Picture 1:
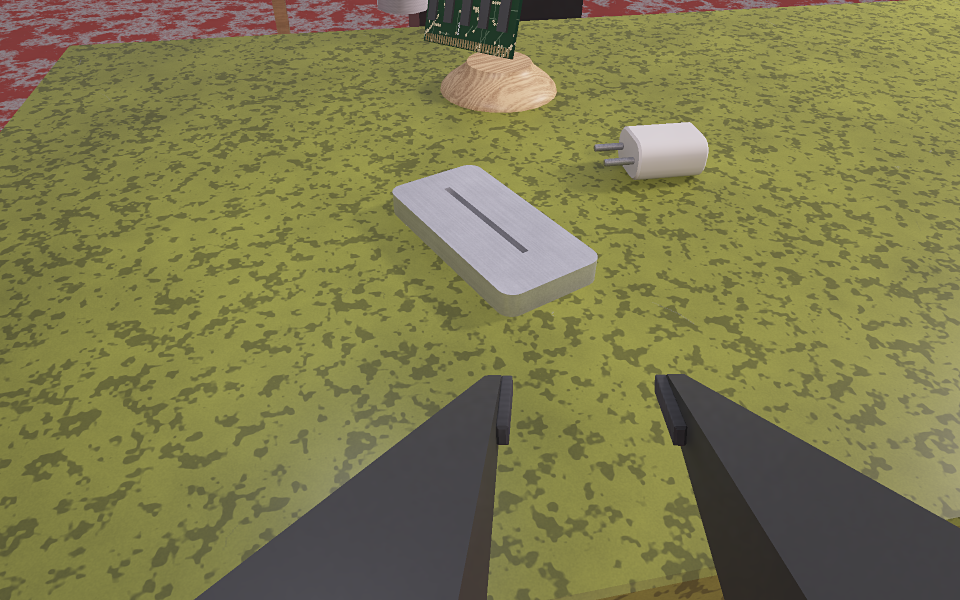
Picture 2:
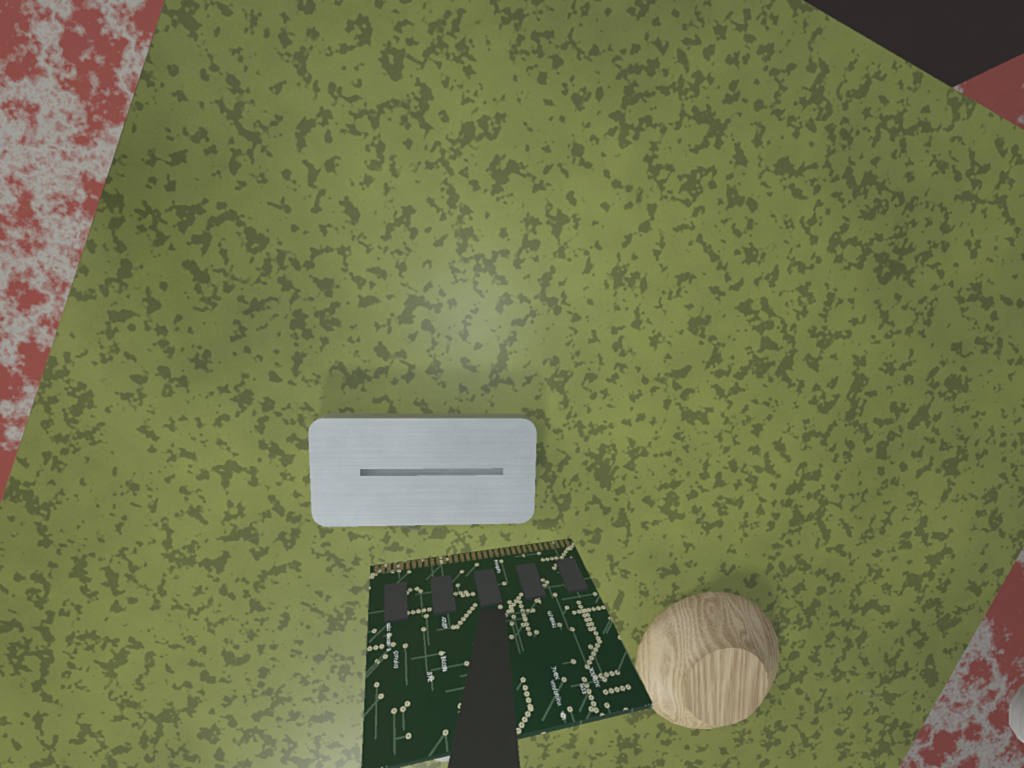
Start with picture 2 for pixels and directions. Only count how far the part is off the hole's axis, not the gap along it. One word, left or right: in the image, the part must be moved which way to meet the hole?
left
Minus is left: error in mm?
21.4 mm
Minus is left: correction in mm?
-21.4 mm
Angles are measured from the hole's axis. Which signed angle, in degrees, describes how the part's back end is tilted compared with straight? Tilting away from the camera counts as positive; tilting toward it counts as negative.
+15.3°
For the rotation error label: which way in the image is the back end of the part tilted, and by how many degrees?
Right, 11.0°
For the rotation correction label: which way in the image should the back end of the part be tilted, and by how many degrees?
Left, 11.0°
